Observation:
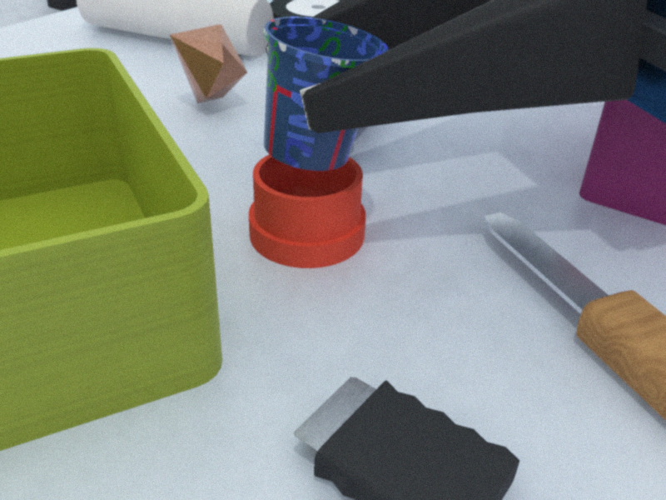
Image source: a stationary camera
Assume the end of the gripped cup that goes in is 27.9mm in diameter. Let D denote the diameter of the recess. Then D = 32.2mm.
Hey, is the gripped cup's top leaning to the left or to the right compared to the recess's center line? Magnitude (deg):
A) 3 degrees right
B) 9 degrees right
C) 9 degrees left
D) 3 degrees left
B
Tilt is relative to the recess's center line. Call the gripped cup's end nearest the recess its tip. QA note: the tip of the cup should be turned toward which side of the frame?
Right
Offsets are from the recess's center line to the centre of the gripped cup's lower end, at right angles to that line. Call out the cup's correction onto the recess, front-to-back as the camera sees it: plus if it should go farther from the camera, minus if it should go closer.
-1.1 mm
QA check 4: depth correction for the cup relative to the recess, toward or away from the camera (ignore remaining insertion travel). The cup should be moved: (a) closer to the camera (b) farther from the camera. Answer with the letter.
a
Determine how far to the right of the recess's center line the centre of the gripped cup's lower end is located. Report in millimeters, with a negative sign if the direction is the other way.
-0.7
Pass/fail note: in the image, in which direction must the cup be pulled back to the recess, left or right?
Right
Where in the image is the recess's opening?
(307, 172)
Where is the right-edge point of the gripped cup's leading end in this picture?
(348, 156)
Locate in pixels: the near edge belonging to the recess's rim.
(307, 197)
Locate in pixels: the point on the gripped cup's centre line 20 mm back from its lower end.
(317, 91)
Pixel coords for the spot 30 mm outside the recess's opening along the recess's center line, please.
(309, 85)
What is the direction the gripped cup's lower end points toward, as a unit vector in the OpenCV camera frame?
[-0.19, 0.82, 0.54]
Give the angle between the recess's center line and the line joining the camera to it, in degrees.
61
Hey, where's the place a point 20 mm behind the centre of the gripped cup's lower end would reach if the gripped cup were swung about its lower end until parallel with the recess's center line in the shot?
(306, 91)
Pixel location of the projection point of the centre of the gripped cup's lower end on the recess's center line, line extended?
(308, 151)
